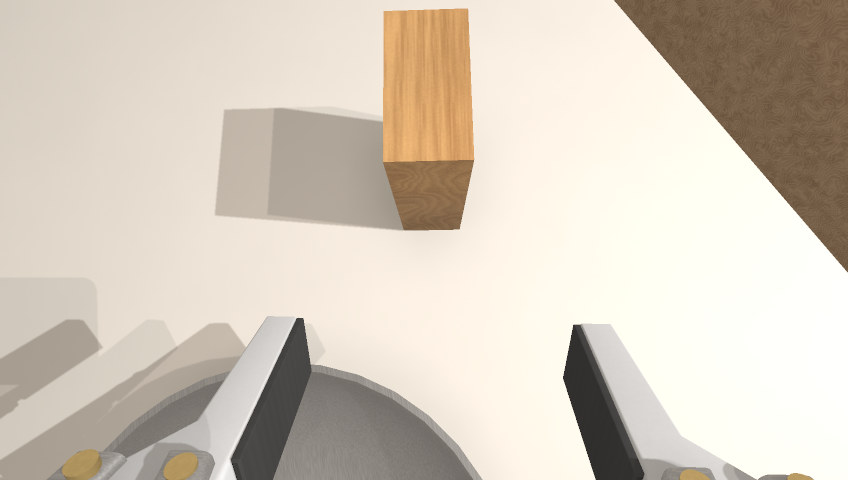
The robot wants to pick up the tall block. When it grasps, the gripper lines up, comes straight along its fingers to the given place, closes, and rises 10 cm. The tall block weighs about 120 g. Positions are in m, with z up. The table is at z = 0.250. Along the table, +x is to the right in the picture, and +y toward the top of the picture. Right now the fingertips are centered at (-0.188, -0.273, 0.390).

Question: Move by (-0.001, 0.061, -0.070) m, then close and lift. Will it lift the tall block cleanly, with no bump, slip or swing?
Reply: Yes

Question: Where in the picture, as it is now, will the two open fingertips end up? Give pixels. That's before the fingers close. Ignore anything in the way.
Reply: (361, 193) and (508, 195)

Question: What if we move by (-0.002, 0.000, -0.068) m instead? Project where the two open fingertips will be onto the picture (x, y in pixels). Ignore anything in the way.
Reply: (352, 341) and (510, 345)

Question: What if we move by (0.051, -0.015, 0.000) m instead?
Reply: (527, 413) and (802, 422)

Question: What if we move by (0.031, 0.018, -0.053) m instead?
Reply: (436, 291) and (608, 295)

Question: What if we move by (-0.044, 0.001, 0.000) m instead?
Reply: (128, 341) and (380, 348)

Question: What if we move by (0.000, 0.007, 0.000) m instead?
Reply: (309, 313) and (565, 319)

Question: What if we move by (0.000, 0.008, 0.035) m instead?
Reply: (252, 295) and (625, 303)

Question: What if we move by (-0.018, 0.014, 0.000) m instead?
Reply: (239, 286) and (489, 291)
